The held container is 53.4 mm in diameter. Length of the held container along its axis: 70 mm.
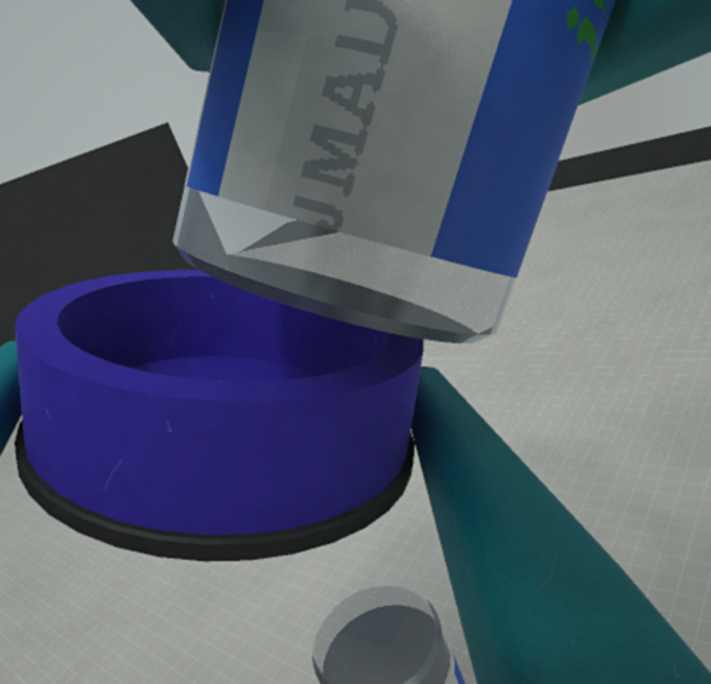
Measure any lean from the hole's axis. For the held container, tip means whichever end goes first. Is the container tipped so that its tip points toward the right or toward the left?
Its tip points toward the left.
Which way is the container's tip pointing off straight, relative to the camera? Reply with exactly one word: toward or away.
toward
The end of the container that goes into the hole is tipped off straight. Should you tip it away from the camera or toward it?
away
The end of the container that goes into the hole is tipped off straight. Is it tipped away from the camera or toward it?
toward
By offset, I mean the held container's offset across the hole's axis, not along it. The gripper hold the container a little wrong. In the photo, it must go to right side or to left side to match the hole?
Left side
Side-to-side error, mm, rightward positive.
17.4 mm
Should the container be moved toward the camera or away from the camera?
away from the camera
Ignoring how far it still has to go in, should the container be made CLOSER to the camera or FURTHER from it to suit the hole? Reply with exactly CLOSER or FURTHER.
FURTHER
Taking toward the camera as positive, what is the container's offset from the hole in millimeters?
7.9 mm
